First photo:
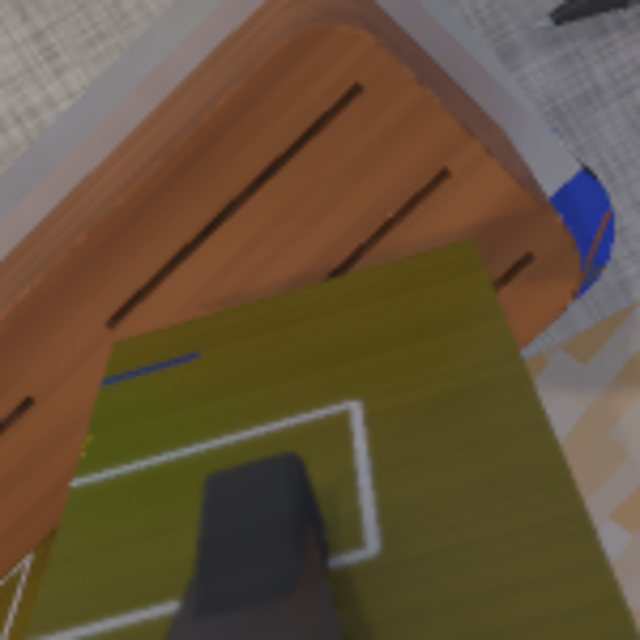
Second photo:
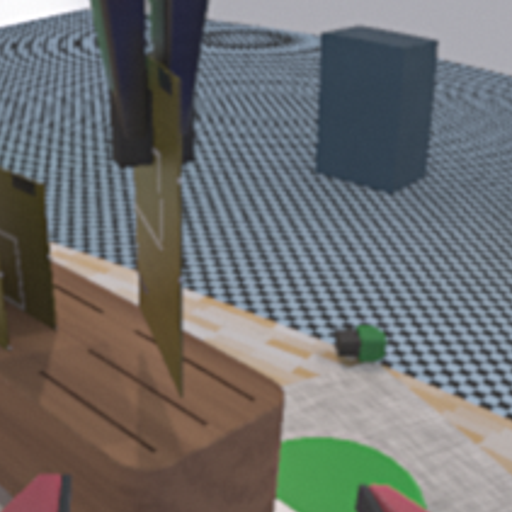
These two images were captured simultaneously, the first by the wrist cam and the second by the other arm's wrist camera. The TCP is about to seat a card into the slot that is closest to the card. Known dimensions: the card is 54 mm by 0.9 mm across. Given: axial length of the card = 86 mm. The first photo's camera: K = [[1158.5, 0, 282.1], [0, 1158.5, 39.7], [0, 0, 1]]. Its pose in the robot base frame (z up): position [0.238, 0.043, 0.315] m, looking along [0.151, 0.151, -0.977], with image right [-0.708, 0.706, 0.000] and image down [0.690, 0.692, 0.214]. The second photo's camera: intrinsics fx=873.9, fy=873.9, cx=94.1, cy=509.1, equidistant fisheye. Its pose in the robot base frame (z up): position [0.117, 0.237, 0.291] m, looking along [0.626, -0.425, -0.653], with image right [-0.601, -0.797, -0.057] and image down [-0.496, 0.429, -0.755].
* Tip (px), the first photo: (291, 292)
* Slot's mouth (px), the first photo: (318, 291)
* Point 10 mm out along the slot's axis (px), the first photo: (320, 320)
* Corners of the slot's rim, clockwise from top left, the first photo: (193, 399), (441, 170), (449, 177), (200, 406)
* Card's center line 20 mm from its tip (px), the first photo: (293, 359)
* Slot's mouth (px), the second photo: (143, 384)
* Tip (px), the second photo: (159, 348)
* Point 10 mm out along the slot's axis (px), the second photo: (142, 355)
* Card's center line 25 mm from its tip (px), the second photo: (157, 271)
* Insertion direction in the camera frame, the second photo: [0.06, 0.75, 0.65]
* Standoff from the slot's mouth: 10.1 mm
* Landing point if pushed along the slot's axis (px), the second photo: (159, 377)
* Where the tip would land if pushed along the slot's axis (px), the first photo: (291, 264)
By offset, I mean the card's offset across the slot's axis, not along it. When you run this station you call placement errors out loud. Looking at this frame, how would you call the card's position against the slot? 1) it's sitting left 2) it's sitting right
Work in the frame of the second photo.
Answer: 2
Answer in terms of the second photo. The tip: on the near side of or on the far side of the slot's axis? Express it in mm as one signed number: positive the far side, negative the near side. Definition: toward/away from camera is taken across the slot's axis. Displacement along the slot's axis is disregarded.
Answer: 3.7
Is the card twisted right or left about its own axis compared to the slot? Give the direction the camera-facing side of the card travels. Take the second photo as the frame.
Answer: Left
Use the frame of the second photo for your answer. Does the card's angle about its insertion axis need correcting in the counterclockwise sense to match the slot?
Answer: Yes.
